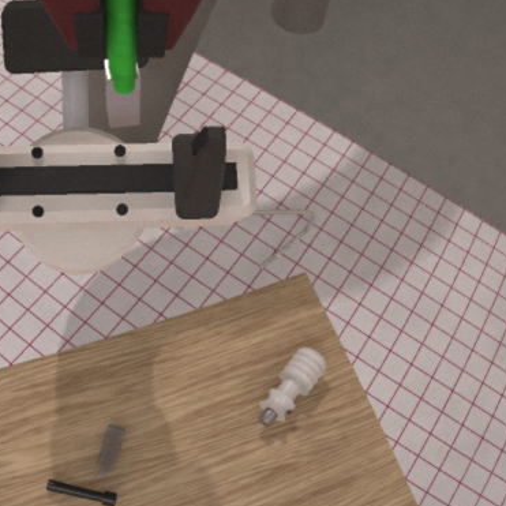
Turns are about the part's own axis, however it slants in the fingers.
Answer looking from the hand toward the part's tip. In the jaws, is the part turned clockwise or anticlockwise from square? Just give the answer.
anticlockwise
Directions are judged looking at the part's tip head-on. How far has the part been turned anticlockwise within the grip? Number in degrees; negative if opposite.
-8
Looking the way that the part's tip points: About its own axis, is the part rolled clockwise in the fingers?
no
